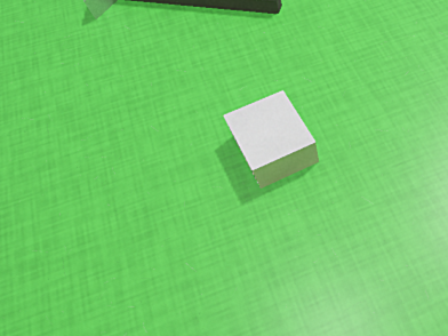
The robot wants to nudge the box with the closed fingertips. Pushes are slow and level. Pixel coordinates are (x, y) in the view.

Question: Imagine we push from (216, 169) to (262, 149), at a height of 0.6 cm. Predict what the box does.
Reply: It slides along with almost no turn.
